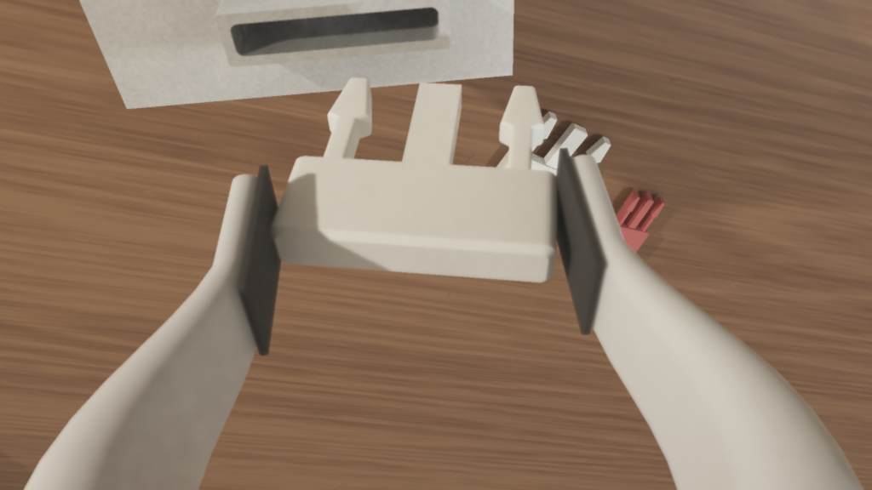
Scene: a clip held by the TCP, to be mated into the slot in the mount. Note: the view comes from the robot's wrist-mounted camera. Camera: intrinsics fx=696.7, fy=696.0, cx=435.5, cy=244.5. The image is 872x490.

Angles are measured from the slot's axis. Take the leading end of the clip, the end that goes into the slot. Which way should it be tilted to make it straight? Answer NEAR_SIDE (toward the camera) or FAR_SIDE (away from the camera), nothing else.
FAR_SIDE

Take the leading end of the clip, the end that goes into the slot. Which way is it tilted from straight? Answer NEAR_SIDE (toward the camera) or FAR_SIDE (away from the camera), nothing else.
NEAR_SIDE

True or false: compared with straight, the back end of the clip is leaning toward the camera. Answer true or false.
false

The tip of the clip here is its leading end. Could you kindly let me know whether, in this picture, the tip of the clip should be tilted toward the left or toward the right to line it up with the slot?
The tip should be tilted toward the left.

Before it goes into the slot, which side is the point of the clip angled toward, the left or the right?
It's angled toward the right.

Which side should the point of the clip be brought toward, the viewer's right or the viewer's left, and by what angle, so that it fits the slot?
The viewer's left, 10.4°

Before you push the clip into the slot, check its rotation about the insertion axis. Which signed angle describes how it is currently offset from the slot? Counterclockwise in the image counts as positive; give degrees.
-2.0°

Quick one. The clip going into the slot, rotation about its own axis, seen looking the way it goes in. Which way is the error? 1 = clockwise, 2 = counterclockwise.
1

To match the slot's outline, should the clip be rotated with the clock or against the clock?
against

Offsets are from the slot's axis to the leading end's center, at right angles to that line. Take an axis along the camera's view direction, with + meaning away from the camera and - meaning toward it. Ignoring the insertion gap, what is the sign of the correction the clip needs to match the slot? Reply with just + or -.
-

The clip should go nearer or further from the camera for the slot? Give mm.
Nearer, 5.0 mm.

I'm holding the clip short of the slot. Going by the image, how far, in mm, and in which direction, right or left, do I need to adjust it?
17.8 mm, left

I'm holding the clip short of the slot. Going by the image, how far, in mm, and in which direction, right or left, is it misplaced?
17.8 mm, right
